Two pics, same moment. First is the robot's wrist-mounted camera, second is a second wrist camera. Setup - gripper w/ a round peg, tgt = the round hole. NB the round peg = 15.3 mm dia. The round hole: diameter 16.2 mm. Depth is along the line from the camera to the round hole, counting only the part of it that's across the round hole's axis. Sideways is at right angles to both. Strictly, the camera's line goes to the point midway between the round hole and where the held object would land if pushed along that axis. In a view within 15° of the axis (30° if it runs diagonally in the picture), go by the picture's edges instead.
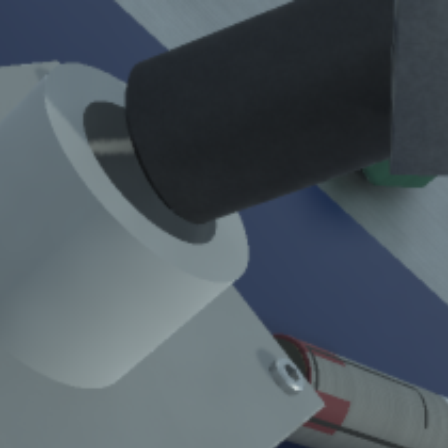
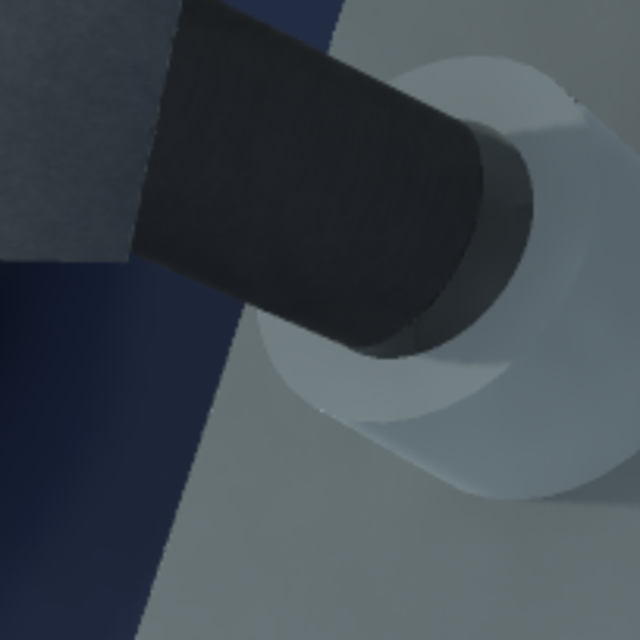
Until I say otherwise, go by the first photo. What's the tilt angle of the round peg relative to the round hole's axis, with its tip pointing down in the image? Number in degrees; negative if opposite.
-19
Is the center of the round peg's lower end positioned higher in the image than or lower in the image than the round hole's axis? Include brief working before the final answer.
Tip at (167, 145), round hole at (152, 172)
Gap along the axis ≈ 2.5 mm
Pushed straight in, it lands at (149, 162)
Its miss has a component of 9.2 px up in the image
Scale that way ≈ 11.28 px/mm
Offset = 9.2 / 11.28 = 0.8 mm
So: higher
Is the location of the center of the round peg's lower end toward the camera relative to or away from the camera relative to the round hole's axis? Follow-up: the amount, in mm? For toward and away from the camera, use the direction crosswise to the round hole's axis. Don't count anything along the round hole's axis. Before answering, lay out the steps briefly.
The first photo: tip at (167, 145), round hole at (152, 172)
The second photo: tip at (405, 237), round hole at (417, 238)
Let g be the gap along the axis, d the offset away from the first photo's camera, and s the offset downward in the first photo
s ≈ -0.8 mm
In the first photo it looks 2.7 mm out along the axis: 0.92 g + 0.4 d = 2.7
In the second photo it looks 0.3 mm across the axis (down is positive): 0.81 d + 0.59 s = 0.3
Solving: g = 2.5 mm, d = 1.0 mm
So: 1.0 mm away
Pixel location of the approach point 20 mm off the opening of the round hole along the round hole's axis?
(307, 28)
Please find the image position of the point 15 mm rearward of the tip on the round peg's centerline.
(312, 91)
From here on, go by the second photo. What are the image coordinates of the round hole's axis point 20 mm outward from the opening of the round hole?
(237, 110)
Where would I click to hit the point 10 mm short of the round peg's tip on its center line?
(279, 178)
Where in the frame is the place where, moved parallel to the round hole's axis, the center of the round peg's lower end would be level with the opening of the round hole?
(426, 251)
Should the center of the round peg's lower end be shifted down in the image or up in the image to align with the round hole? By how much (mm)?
0.3 mm up
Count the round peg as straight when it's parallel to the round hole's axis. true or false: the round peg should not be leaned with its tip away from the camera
false
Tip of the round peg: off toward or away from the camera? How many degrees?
Toward, 18°
